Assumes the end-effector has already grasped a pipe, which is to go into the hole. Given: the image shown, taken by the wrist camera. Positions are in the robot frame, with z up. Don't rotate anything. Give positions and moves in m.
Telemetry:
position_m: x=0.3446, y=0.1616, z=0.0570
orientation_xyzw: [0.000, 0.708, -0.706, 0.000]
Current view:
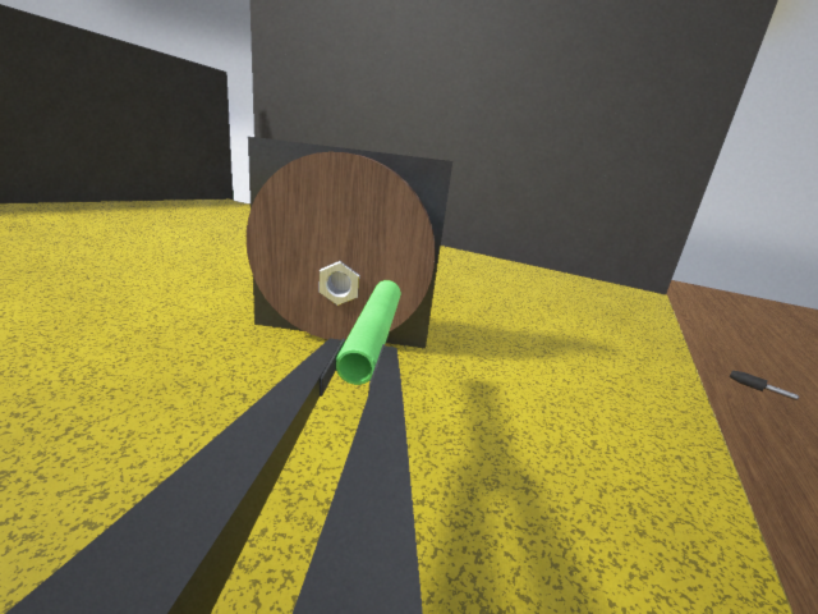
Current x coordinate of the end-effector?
0.3446 m
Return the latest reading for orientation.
[0.000, 0.708, -0.706, 0.000]
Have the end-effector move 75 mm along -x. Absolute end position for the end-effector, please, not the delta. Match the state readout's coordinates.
x=0.2696, y=0.1616, z=0.0570
